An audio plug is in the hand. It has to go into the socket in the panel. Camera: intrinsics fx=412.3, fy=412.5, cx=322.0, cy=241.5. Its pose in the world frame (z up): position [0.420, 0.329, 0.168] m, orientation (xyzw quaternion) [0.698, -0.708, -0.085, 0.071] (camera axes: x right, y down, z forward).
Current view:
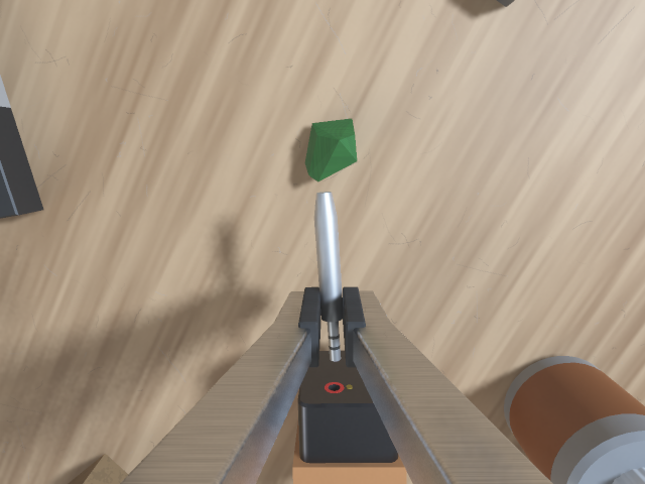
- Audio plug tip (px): (335, 360)
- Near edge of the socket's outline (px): (334, 391)
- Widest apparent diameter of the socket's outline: 12 px
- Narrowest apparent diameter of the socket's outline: 7 px
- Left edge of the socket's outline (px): (328, 387)
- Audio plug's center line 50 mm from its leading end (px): (324, 199)
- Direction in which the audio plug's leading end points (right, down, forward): [0.07, 0.98, 0.21]
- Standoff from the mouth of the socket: 9.8 mm
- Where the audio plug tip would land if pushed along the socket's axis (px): (335, 388)
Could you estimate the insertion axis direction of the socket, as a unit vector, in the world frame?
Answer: [-1.00, 0.00, 0.00]
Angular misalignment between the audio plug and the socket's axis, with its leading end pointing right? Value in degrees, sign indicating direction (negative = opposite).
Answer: 3
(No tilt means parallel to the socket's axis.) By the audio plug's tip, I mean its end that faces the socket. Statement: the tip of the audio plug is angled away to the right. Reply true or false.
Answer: true
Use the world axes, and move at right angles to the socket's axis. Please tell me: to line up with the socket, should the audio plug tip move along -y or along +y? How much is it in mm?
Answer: +y, 0.5 mm
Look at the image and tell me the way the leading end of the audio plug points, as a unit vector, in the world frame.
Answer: [-1.00, -0.05, 0.01]
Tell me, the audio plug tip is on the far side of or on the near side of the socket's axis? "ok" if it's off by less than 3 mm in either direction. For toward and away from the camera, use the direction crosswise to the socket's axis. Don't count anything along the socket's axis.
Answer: ok
